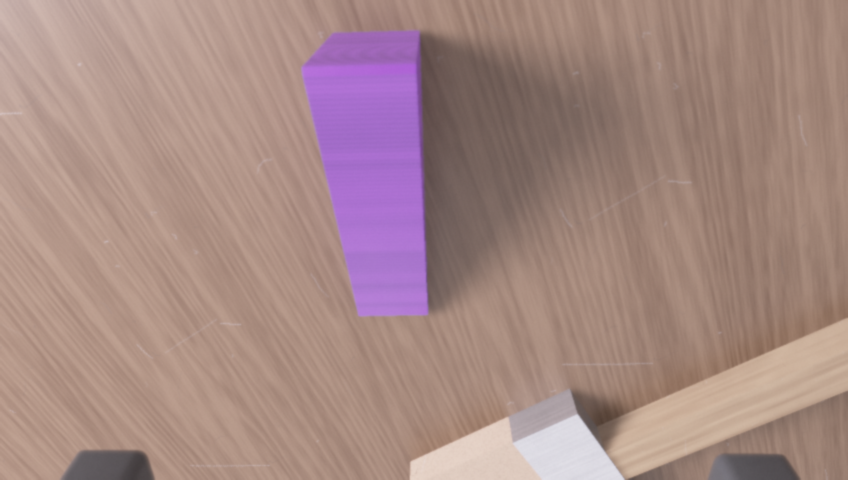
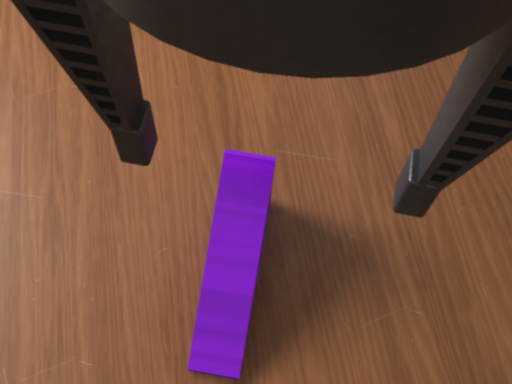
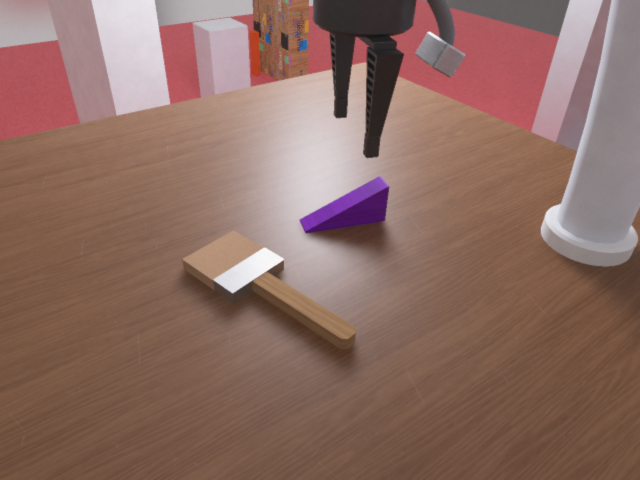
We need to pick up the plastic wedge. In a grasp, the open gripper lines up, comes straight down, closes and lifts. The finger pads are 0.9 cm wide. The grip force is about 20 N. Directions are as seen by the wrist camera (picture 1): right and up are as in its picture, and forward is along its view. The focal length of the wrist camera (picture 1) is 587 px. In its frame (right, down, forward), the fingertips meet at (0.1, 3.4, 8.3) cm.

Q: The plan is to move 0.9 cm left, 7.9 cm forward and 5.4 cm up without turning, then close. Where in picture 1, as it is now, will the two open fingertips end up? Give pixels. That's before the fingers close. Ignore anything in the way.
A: (255, 166) and (536, 167)

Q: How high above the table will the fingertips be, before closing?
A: 1.3 cm

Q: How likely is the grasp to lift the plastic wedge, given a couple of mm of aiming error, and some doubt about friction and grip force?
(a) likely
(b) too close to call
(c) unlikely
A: a

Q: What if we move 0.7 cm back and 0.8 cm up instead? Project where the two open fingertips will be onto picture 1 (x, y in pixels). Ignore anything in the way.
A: (134, 437) and (728, 440)

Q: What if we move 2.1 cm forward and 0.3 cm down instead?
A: (211, 445) and (647, 448)

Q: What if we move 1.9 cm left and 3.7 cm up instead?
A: (23, 219) and (570, 220)

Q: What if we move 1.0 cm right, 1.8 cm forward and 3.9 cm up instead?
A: (262, 208) and (713, 209)

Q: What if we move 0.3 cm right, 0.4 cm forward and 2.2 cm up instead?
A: (187, 318) and (712, 320)
